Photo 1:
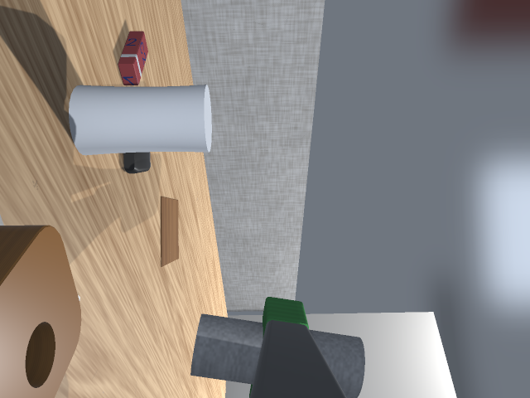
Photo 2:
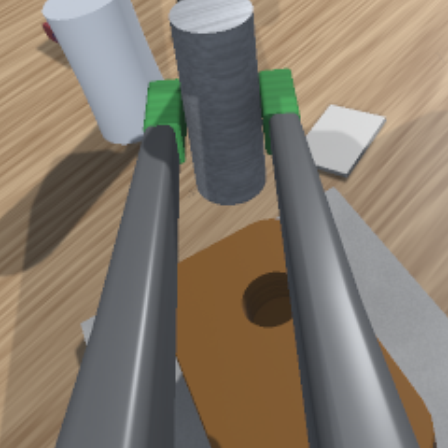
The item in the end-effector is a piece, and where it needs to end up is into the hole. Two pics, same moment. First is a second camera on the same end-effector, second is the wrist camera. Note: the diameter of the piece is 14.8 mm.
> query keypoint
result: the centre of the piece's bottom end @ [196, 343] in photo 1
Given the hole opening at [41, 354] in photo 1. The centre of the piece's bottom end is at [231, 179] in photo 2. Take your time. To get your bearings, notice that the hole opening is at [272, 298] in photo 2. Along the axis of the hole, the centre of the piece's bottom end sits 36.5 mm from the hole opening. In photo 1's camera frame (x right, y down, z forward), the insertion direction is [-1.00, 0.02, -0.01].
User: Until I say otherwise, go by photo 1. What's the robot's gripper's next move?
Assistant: Swing the piece's back end 9.0° up in the image and 4.6° toward the camera, pivoting on its tip. Move the piece 1.7 mm down in the image and 3.5 mm toward the camera. Then push it straight in.
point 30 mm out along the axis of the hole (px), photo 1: [167, 351]
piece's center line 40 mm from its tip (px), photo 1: [354, 367]
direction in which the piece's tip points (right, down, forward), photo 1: [-0.99, -0.16, -0.04]
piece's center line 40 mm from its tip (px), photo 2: [211, 13]
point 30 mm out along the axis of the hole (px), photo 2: [240, 214]
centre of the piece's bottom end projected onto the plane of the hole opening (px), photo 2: [270, 284]
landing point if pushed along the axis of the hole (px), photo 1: [48, 346]
